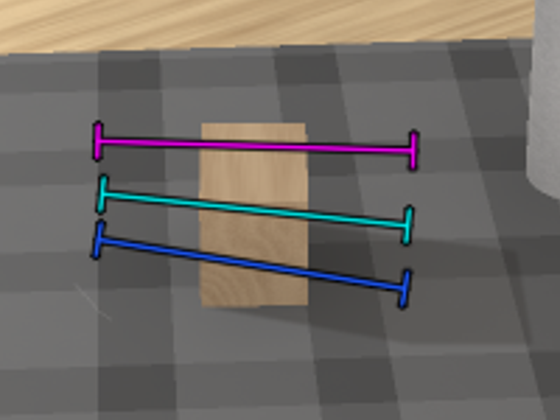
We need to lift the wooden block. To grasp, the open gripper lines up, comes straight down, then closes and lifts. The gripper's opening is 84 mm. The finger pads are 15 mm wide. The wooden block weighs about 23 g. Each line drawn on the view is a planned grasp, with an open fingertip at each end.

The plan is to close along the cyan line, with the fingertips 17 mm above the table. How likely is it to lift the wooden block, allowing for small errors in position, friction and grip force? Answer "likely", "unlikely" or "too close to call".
likely
